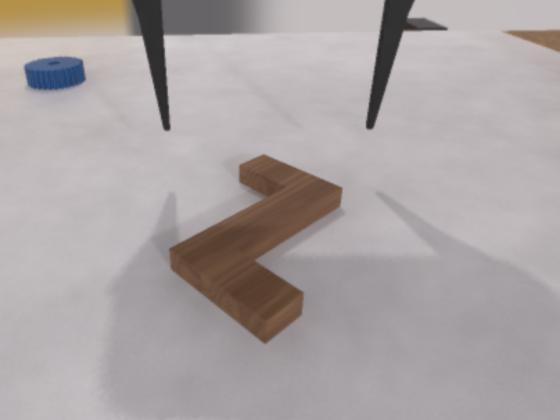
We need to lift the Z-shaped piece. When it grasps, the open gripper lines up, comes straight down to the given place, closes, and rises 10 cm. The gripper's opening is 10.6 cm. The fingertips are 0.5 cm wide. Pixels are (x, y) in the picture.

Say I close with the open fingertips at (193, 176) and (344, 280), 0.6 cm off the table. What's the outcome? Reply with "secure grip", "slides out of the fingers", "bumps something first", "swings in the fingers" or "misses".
secure grip
